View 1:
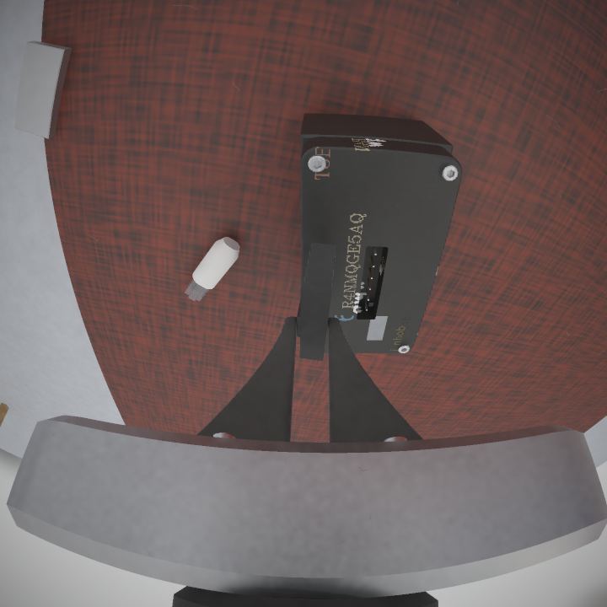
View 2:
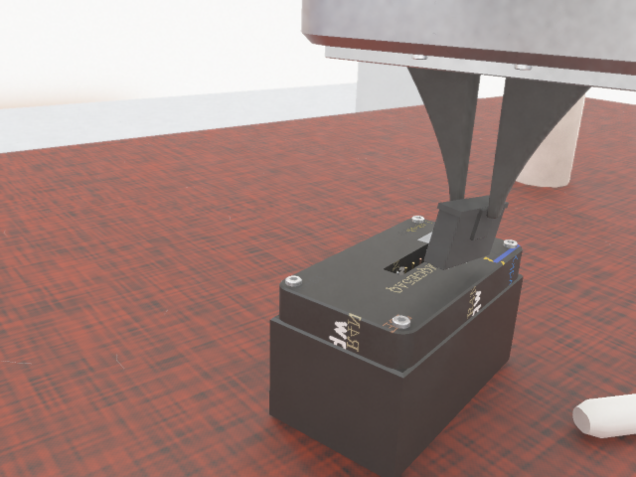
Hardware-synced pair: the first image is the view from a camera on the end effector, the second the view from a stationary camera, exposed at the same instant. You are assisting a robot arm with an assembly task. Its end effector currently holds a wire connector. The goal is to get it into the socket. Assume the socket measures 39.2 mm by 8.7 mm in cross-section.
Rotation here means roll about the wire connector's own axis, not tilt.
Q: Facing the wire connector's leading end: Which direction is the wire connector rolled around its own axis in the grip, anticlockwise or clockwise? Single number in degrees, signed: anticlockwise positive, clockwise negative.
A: 1
